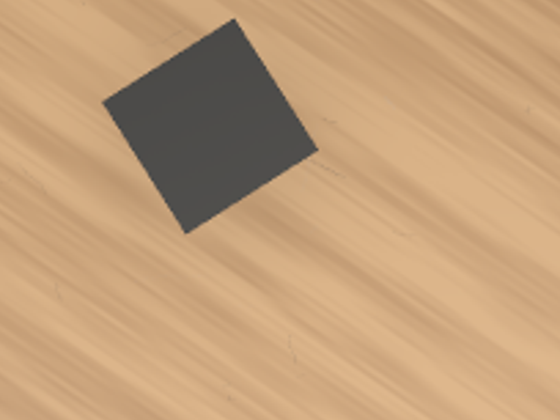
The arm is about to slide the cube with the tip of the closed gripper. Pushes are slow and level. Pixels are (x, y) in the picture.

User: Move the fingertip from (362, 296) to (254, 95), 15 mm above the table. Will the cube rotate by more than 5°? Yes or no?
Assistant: Yes
